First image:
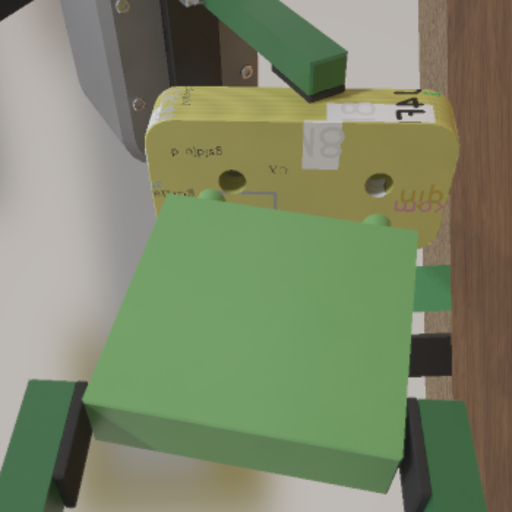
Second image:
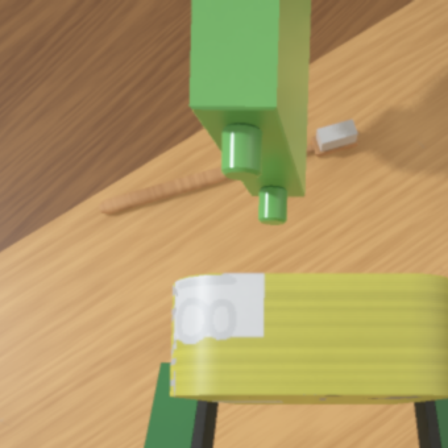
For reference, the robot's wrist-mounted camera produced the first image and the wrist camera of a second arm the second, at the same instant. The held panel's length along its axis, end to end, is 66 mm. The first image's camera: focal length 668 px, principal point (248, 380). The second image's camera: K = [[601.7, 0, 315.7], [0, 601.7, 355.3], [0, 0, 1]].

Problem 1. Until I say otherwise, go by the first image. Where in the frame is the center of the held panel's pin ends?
(294, 211)
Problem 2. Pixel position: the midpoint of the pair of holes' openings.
(305, 183)
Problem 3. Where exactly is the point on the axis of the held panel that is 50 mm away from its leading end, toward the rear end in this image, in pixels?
(254, 378)
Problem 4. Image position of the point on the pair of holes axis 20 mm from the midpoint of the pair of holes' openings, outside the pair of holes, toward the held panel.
(303, 232)
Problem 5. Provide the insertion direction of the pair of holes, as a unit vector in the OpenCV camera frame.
[0.07, -0.79, 0.61]
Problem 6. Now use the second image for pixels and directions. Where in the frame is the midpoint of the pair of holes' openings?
(305, 321)
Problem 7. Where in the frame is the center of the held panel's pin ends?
(259, 203)
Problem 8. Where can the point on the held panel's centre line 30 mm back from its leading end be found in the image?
(263, 52)
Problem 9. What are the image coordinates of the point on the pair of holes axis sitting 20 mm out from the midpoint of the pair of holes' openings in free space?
(305, 225)
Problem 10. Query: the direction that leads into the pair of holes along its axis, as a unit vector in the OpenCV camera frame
[0.00, 1.00, -0.10]
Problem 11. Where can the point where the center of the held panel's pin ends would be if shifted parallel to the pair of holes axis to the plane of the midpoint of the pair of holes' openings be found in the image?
(258, 320)
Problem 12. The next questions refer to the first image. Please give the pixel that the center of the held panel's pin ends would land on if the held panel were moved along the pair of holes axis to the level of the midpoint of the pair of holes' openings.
(297, 153)
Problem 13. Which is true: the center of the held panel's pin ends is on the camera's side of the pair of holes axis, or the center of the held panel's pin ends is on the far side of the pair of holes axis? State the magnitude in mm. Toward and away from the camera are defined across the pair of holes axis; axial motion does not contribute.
Camera's side, 9.2 mm
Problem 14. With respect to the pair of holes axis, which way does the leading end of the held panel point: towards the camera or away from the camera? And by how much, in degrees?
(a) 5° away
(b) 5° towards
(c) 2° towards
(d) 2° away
c
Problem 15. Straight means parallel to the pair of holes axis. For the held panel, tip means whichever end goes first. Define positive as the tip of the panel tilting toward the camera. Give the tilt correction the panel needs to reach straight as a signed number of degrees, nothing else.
-2
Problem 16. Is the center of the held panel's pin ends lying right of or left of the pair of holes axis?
Left
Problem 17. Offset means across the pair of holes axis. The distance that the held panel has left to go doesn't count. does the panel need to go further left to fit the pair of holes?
no
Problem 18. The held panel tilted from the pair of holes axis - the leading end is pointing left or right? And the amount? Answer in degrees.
Right, 7°
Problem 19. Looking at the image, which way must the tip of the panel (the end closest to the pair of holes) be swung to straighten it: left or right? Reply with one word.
left
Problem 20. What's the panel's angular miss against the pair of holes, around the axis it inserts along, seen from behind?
3 degrees clockwise
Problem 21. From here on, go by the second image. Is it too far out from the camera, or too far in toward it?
Too far in toward the camera, 1.9 mm.
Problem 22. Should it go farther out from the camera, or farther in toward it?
Farther out from the camera, 1.9 mm.
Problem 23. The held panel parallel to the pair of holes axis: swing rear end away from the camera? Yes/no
Yes
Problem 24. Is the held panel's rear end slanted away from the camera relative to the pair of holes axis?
No
